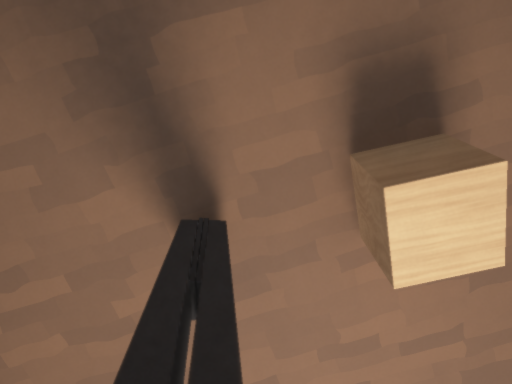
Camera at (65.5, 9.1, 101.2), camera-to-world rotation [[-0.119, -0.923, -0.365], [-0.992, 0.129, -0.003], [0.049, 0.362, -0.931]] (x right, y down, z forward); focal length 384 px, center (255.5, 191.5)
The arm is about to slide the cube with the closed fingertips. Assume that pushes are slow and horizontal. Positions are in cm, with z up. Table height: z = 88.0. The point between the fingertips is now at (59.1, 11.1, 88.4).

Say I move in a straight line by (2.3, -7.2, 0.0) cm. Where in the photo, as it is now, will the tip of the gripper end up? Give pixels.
(397, 150)

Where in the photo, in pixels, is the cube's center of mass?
(420, 205)

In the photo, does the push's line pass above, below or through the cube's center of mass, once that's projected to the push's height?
Above it

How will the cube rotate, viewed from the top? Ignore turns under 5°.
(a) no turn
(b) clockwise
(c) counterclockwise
b

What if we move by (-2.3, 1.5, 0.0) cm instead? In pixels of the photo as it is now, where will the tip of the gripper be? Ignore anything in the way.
(176, 290)
